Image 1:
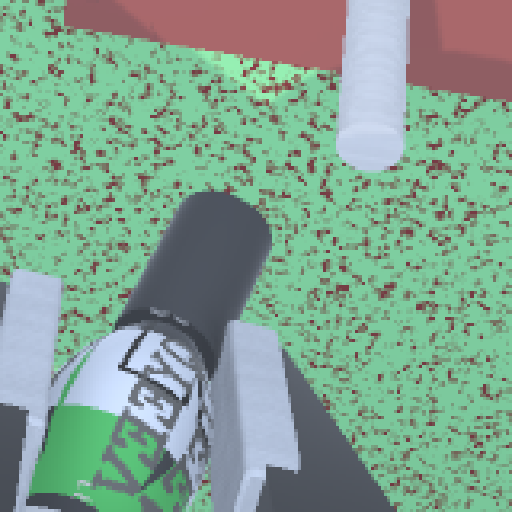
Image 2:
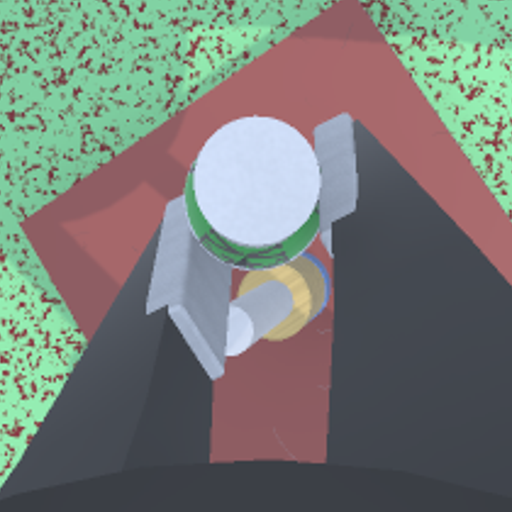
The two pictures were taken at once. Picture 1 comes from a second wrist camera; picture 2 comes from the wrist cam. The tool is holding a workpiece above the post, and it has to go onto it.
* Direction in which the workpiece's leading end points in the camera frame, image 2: [-0.03, 0.26, 0.97]
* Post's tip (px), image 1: (370, 146)
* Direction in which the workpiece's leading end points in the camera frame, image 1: [0.35, -0.55, 0.75]
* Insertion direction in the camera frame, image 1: [0.14, -0.63, 0.76]
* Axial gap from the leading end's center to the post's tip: 4 mm
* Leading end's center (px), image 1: (224, 229)
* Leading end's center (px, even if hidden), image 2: (254, 210)
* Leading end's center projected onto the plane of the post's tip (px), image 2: (260, 209)
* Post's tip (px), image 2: (229, 330)
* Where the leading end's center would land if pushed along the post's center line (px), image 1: (228, 203)
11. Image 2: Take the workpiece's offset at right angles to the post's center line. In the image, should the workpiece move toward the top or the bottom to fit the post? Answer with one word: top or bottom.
bottom
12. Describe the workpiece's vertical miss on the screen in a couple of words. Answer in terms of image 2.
Too far up
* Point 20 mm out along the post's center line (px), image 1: (362, 269)
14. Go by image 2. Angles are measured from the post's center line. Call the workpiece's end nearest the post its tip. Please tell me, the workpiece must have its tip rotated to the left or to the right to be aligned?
To the right.
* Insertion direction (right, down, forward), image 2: [0.17, 0.16, 0.97]
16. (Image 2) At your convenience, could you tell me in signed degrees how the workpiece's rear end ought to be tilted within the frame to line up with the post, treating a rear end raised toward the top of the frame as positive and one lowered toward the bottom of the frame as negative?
-5.6°
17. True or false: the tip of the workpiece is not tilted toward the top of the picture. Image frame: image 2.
True
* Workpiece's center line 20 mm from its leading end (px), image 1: (168, 340)
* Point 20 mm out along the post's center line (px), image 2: (200, 349)
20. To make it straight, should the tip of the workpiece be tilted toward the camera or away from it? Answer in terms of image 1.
The tip should be tilted 2.9° toward the camera.
